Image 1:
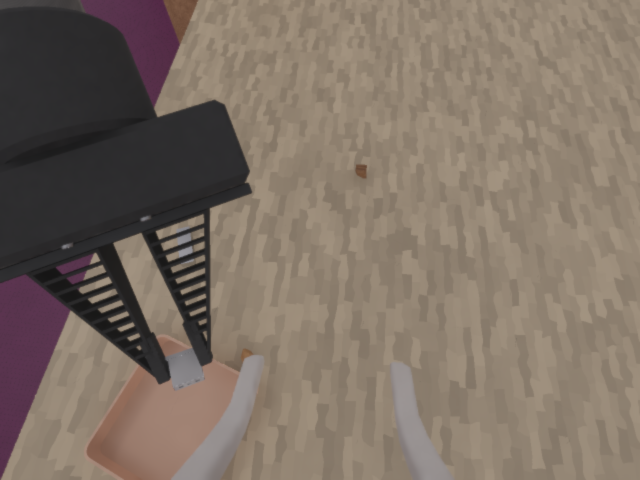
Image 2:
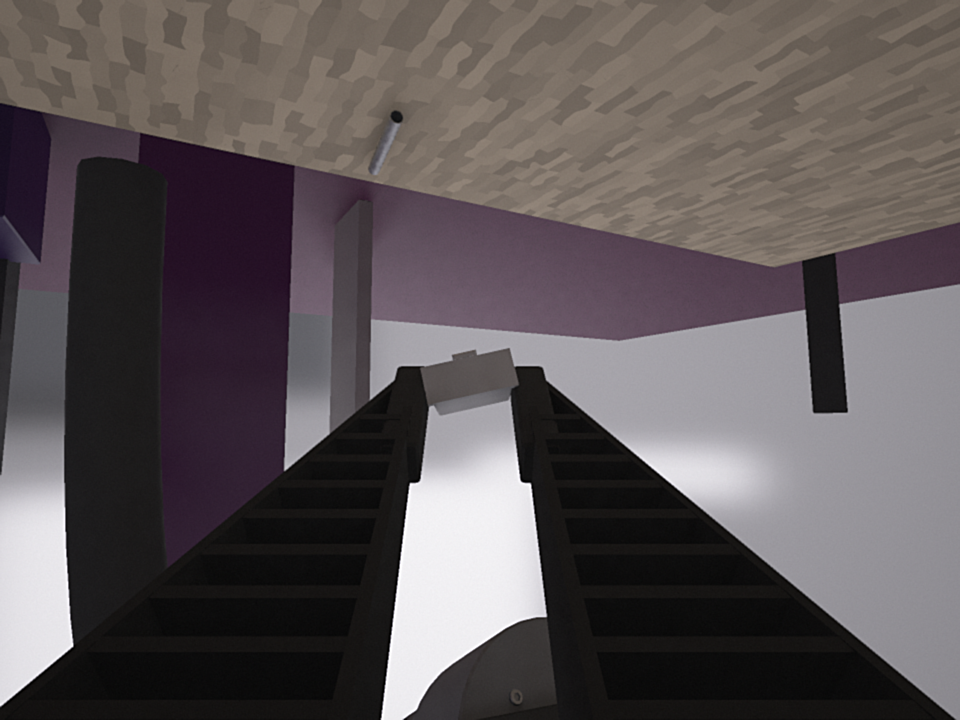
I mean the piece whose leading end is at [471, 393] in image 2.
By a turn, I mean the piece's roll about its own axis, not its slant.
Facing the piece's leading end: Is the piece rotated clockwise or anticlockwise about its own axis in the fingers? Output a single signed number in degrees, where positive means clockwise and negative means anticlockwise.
13
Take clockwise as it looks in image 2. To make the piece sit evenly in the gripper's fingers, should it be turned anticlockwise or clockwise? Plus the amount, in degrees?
13° clockwise
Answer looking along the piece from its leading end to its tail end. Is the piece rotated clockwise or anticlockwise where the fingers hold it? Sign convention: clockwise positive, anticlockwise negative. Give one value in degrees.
13
